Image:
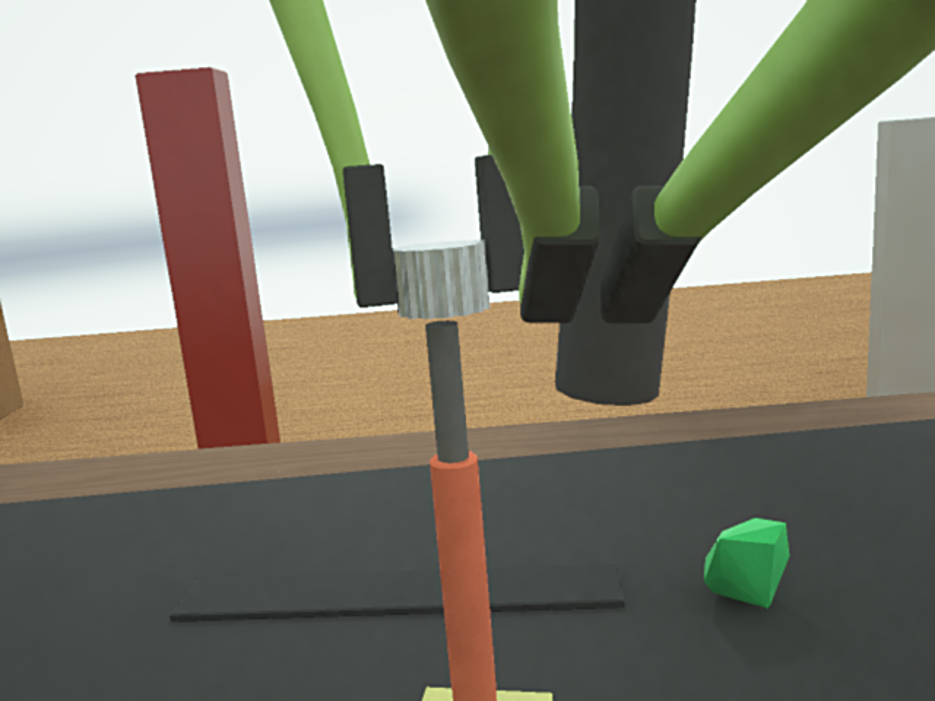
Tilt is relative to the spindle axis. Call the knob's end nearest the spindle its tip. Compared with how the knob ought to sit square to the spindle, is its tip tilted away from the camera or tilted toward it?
Toward it
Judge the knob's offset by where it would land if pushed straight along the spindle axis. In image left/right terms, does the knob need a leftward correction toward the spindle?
Yes
